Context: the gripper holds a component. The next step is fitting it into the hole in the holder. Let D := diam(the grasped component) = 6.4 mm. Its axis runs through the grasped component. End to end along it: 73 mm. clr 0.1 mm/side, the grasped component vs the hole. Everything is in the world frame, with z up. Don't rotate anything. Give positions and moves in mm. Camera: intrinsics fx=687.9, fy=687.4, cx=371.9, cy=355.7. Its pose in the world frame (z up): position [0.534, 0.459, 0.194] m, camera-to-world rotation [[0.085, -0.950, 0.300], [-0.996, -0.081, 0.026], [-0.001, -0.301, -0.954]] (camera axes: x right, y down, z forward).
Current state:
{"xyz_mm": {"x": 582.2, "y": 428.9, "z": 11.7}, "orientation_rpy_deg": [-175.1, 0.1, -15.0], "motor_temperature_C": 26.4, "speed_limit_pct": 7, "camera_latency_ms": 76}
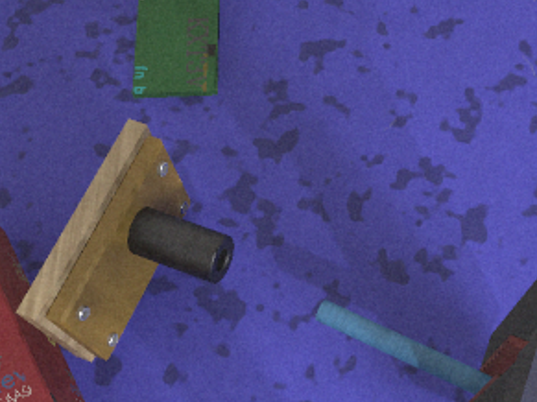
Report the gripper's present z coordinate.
11.7 mm
